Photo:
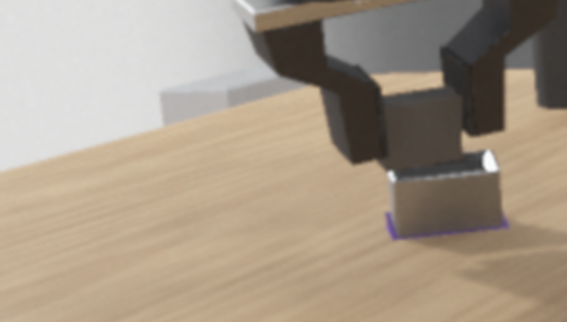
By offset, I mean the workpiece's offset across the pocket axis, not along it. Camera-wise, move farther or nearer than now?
Farther

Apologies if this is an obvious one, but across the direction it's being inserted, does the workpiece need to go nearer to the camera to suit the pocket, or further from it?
further

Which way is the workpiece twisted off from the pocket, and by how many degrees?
Counterclockwise, 13°

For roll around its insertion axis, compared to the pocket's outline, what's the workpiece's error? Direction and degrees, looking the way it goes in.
Counterclockwise 13°

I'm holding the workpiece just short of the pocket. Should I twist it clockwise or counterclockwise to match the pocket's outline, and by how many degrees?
Clockwise, 13 degrees.

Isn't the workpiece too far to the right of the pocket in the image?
No

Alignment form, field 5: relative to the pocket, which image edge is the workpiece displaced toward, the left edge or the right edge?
Left edge
